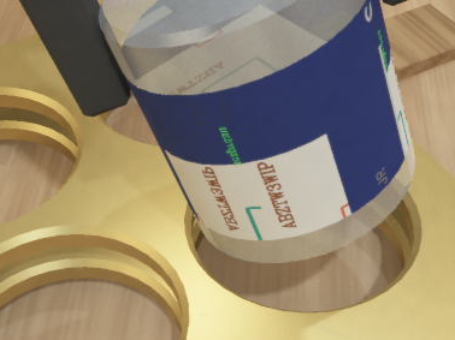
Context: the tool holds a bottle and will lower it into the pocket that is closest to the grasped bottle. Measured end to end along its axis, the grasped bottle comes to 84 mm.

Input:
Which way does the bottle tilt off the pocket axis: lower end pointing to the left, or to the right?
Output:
Right
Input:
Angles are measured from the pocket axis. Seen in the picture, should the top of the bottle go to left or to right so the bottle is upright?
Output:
right
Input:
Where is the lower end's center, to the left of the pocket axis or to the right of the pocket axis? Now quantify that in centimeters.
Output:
Left, 0.05 cm
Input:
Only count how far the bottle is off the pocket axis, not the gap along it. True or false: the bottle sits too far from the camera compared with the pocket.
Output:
True
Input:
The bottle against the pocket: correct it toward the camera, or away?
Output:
toward the camera
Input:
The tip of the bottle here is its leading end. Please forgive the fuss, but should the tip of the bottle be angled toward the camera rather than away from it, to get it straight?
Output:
No
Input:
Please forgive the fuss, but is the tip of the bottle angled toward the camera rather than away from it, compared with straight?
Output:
Yes
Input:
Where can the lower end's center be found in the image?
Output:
[303, 186]
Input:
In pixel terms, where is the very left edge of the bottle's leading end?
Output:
[207, 203]
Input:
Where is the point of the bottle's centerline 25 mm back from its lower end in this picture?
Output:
[279, 118]
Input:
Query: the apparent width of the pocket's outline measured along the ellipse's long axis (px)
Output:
224 px
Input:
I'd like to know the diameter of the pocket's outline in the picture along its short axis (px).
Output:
160 px
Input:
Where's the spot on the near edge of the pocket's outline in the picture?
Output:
[293, 306]
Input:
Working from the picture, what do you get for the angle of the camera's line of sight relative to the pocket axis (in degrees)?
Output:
44°
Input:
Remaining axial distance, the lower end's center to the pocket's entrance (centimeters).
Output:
1.19 cm
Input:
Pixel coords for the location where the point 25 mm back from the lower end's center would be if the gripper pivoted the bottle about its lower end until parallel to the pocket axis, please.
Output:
[309, 118]
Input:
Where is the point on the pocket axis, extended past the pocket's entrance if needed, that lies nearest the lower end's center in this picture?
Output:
[304, 191]
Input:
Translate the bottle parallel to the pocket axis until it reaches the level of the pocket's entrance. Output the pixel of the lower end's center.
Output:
[300, 214]
